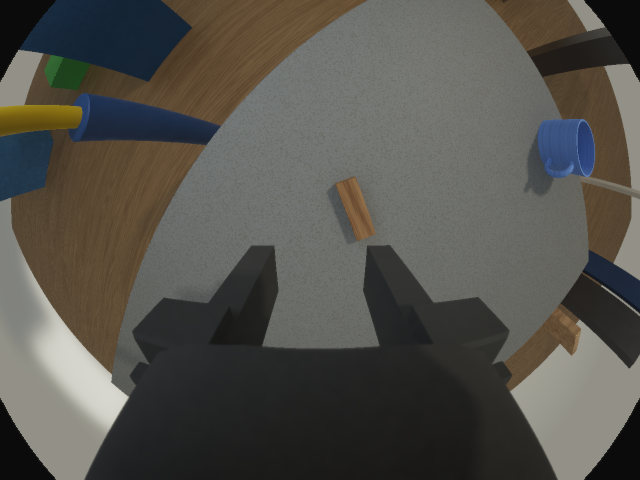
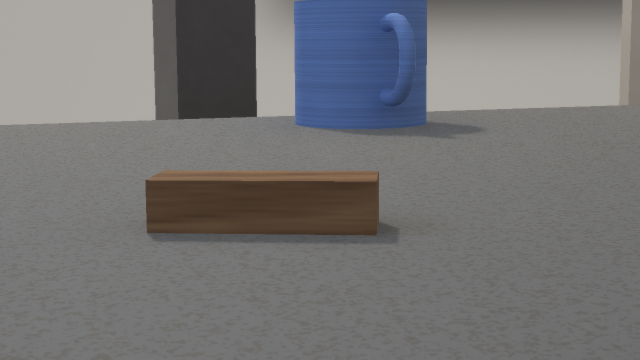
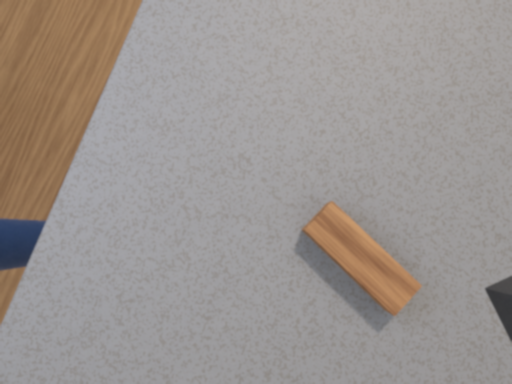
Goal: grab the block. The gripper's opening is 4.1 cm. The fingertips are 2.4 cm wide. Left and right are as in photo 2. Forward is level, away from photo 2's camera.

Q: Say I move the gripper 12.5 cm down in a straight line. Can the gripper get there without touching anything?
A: Yes
